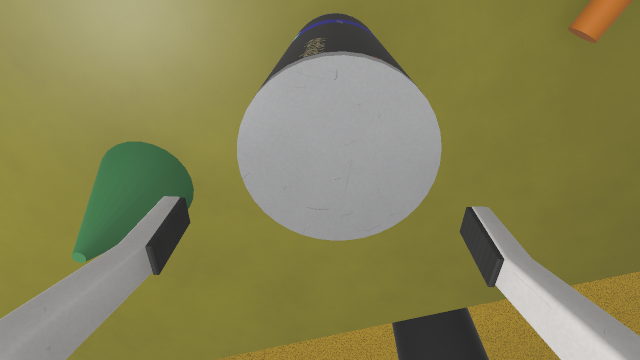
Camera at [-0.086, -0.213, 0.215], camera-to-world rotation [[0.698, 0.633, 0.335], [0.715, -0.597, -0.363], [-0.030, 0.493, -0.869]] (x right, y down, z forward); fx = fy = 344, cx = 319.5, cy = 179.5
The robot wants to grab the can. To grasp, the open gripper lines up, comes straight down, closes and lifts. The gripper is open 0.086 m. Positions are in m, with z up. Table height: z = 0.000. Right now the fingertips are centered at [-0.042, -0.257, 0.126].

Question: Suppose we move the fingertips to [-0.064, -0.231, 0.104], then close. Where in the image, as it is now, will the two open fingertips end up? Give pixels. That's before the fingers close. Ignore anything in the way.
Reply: [204, 84] and [473, 91]

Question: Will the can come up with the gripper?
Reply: Yes

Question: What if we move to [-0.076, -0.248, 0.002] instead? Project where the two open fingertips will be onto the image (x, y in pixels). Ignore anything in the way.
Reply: [226, 45] and [373, 48]
